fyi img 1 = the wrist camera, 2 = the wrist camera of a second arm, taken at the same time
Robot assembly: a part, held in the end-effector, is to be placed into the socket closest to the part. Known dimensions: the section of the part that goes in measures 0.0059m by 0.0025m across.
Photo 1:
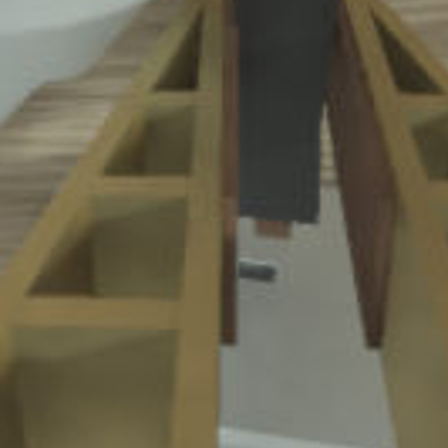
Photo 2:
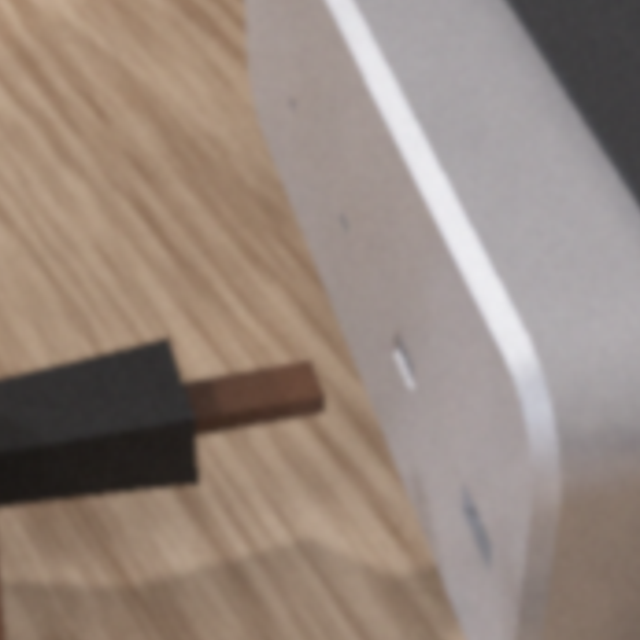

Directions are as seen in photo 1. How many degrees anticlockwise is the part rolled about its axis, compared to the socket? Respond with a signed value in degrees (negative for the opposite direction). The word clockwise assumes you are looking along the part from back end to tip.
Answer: 0.9

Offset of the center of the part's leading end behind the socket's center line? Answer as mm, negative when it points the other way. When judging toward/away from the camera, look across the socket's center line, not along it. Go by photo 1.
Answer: 4

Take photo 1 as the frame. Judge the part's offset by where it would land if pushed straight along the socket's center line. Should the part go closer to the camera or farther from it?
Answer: Closer

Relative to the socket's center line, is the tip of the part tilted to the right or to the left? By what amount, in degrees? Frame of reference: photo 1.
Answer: Right, 0.9 degrees
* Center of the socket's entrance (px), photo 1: (256, 271)
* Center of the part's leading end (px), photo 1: (272, 230)
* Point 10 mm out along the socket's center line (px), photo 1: (258, 247)
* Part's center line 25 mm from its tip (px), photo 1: (277, 154)
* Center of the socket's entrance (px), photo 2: (403, 359)
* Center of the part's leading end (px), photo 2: (318, 386)
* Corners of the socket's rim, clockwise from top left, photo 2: (395, 330), (412, 368), (411, 388), (395, 350)
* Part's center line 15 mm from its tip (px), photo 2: (176, 411)
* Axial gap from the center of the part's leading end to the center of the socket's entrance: 9 mm
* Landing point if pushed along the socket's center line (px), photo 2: (397, 372)
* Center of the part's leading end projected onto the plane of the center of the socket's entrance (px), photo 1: (270, 251)

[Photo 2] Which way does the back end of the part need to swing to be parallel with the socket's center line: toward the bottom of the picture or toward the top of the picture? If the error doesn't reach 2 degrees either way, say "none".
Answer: none

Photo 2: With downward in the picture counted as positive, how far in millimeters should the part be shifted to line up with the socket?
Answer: -1 mm
